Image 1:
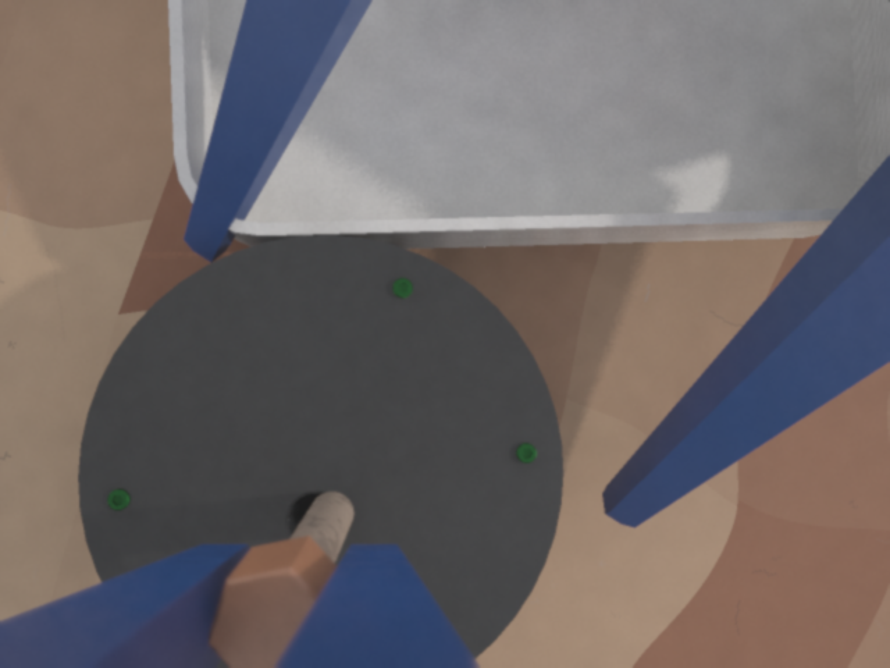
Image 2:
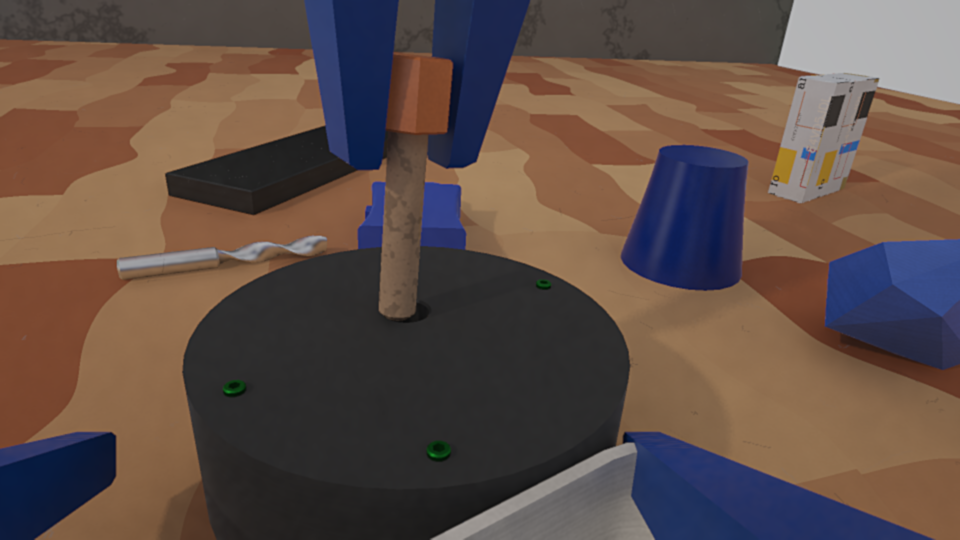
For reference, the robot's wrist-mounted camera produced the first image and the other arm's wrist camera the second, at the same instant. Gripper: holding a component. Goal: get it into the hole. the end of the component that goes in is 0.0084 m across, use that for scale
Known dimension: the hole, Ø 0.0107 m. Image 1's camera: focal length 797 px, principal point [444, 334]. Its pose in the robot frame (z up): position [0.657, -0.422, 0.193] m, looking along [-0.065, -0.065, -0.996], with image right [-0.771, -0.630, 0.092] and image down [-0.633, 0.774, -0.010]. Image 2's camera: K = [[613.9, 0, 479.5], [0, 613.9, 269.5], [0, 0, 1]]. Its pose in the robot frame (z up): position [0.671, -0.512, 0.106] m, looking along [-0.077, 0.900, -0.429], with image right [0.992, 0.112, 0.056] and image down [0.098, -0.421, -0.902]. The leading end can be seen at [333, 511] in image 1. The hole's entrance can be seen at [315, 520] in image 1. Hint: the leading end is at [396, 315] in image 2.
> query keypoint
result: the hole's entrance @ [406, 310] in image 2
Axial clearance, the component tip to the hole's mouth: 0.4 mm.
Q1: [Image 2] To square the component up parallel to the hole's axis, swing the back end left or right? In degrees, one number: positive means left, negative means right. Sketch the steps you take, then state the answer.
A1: Leading end at [396, 315]
50 mm back along its center line: [410, 92]
If it were straight, that would be at [396, 94]
The difference has a component of 14.9 px right
At about 5.05 px/mm, that's 14.9 / 5.05 = 3.0 mm
Its back end leans asin(3.0 / 50) = 3° that way, so its leading end points left
=> 3

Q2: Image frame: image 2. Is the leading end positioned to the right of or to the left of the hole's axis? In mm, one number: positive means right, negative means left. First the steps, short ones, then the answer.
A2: Leading end at [396, 315], hole at [406, 310]
Gap along the axis ≈ 0.4 mm
Pushed straight in, it lands at [396, 317]
Its miss has a component of 9.8 px left
Scale that way ≈ 4.31 px/mm
Offset = 9.8 / 4.31 = 2.3 mm
=> -2.3

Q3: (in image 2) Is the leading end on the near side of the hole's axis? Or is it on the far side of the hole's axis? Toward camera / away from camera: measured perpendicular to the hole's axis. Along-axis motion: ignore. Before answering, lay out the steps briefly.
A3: Image 2: leading end at [396, 315], hole at [406, 310]
Image 1: leading end at [333, 511], hole at [315, 520]
Let g be the gap along the axis, d the offset away from image 2's camera, and s the offset to the right in image 2
s ≈ -2.3 mm
In image 2 it looks -1.3 mm out along the axis: 0.87 g + 0.49 d = -1.3
In image 1 it looks -2.7 mm out along the axis: 0.23 g + 0.96 d - 0.15 s = -2.7
Solving: g = 0.3 mm, d = -3.3 mm
=> near side

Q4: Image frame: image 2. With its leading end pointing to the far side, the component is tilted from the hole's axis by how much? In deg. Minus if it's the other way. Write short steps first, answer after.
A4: Leading end at [396, 315]
50 mm back along its center line: [410, 92]
If it were straight, that would be at [396, 94]
The difference has a component of 3.7 px to the far side
At about 0.88 px/mm, that's 3.7 / 0.88 = 4.2 mm
Its back end leans asin(4.2 / 50) = 5° that way, so its leading end points to the near side
=> -5

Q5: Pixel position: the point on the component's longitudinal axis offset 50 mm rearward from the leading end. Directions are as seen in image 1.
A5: [281, 608]

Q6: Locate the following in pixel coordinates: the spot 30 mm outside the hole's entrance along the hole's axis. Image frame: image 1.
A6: [302, 563]

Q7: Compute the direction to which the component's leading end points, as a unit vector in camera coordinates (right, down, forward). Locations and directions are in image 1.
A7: [0.00, -0.04, 1.00]

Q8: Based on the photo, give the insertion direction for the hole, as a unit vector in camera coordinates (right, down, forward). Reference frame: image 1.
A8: [-0.09, 0.01, 1.00]

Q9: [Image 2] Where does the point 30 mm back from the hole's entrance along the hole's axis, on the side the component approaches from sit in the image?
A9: [407, 188]

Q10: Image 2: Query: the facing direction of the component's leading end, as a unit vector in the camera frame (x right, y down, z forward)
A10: [-0.10, 0.93, 0.34]

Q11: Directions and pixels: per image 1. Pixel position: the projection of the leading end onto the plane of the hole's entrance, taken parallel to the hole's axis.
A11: [333, 510]

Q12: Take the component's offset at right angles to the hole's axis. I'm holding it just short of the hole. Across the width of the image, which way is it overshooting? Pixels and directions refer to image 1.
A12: To the right.

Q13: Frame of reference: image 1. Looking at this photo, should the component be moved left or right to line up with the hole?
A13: It should be moved left.
